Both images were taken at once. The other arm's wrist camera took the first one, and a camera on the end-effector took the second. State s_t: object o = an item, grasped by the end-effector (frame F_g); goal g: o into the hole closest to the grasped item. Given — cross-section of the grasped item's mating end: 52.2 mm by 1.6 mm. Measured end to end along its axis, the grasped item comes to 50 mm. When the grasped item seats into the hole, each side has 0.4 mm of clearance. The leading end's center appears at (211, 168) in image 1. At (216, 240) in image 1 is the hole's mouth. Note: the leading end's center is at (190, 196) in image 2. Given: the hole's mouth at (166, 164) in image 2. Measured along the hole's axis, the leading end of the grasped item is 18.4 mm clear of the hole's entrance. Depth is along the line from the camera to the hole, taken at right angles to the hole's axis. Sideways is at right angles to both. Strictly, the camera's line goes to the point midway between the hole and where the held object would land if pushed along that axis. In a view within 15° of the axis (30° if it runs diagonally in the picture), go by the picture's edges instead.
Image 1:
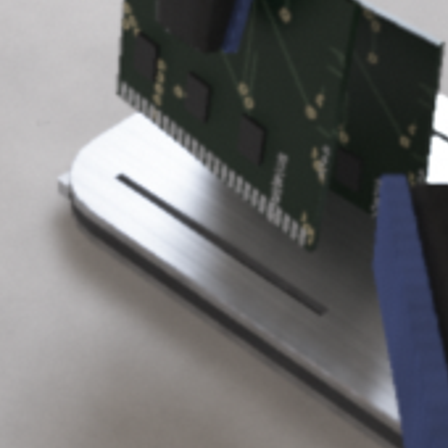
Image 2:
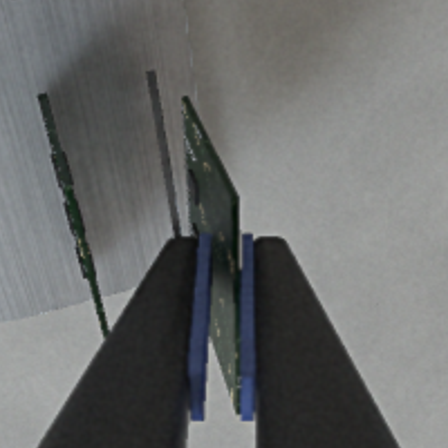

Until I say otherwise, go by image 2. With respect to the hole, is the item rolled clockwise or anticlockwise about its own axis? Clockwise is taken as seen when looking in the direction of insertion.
Clockwise

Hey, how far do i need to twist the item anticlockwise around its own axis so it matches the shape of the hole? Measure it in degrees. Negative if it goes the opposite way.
5

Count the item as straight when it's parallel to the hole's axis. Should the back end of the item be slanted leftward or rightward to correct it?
It should be slanted rightward.

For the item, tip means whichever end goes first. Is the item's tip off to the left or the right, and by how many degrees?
The right, 3°

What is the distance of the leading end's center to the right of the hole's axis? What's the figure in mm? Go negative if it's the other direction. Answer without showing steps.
1.6
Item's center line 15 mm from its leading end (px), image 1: (220, 101)
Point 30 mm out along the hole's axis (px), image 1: (217, 112)
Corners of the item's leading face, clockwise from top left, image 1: (118, 96), (125, 93), (314, 248), (307, 251)
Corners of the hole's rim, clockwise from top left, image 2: (145, 71), (155, 69), (183, 244), (175, 246)
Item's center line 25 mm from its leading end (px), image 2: (211, 249)
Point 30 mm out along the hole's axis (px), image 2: (196, 224)
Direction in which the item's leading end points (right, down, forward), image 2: [-0.24, -0.52, 0.82]
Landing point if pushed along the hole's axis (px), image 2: (172, 162)
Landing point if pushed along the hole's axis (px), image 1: (211, 245)

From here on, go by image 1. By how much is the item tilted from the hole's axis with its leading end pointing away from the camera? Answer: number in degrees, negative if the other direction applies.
-1
